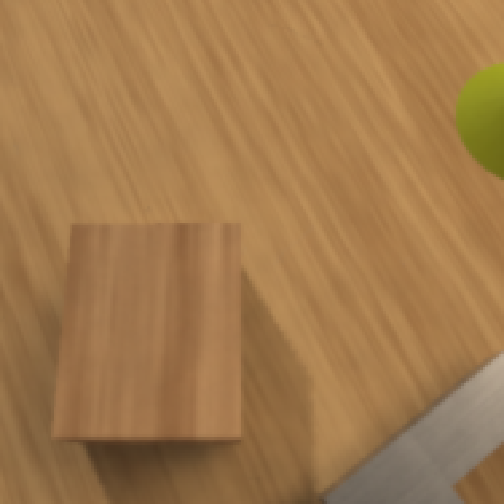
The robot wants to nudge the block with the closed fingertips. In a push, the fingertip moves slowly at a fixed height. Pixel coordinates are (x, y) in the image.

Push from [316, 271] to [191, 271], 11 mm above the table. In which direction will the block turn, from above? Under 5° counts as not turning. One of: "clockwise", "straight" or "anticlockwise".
anticlockwise
